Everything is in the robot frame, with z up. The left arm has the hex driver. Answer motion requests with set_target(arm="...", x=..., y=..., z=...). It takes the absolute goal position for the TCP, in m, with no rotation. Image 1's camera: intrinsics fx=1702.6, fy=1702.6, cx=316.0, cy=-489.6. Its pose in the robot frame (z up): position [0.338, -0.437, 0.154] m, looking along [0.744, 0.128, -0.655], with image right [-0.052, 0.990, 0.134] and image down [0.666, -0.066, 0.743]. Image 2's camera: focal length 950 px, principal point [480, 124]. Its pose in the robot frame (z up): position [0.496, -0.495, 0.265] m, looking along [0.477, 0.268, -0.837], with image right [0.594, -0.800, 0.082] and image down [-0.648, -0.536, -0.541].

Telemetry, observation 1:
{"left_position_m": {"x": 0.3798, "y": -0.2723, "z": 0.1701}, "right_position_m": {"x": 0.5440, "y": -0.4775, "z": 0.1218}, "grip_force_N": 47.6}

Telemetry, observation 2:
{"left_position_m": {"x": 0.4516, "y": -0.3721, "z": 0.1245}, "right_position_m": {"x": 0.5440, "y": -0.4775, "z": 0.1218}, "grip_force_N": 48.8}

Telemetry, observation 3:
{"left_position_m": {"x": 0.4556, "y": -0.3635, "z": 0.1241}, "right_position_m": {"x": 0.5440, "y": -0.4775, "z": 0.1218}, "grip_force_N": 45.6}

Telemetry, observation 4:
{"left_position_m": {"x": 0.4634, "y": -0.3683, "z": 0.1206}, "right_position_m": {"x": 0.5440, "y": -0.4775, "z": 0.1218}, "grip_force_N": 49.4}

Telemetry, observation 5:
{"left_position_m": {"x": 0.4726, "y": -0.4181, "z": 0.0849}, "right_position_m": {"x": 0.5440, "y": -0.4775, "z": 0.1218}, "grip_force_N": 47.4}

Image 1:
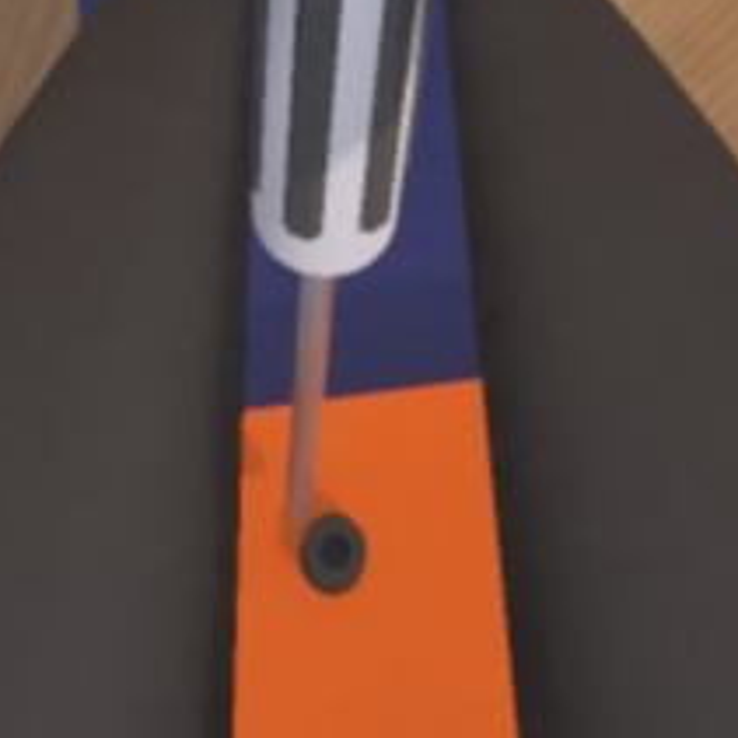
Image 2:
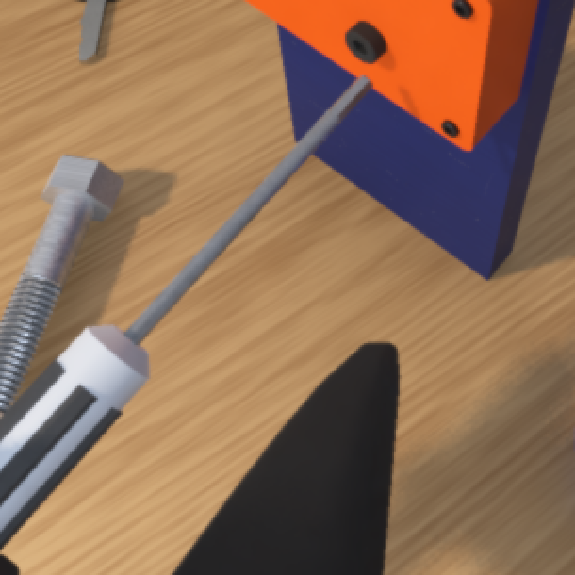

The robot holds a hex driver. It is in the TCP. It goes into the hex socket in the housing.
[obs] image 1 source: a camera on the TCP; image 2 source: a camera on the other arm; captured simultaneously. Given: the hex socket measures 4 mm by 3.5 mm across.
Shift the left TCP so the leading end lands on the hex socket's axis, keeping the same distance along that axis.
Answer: set_target(arm="left", x=0.4726, y=-0.4139, z=0.0892)
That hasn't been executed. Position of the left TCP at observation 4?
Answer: {"x": 0.4634, "y": -0.3683, "z": 0.1206}
